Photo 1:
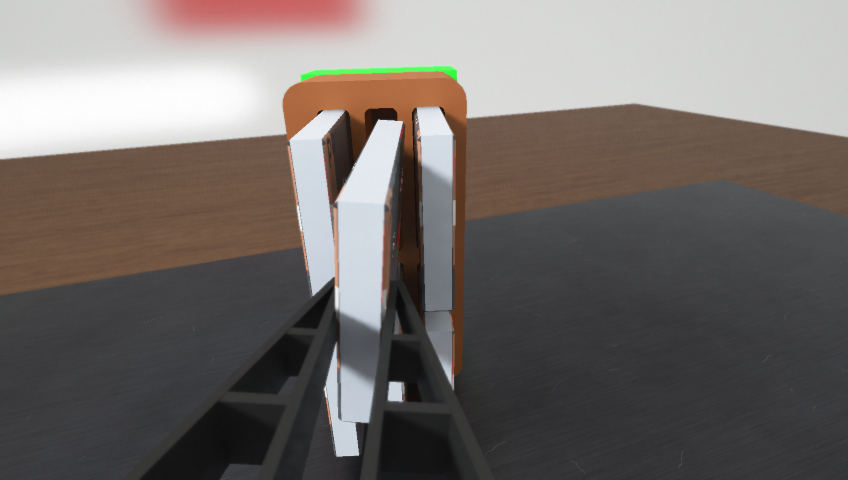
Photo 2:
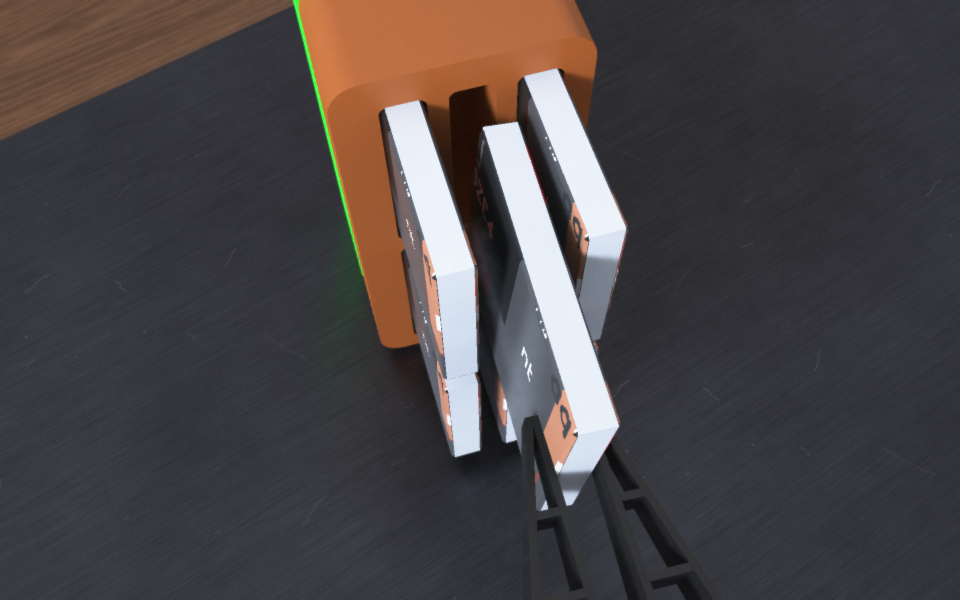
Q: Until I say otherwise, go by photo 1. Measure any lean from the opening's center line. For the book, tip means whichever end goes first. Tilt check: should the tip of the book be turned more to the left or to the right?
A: left

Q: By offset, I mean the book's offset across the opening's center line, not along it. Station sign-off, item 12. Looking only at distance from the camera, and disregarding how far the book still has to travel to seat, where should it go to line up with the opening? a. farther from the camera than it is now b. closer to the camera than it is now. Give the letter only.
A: b

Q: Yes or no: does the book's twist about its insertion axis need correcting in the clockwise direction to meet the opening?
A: No

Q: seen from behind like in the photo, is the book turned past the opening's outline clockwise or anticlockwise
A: clockwise

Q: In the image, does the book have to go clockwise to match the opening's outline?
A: No.

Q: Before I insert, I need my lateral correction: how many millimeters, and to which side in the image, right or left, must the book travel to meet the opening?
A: 1.7 mm, left

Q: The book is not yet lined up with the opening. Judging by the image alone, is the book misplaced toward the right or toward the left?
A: Toward the right
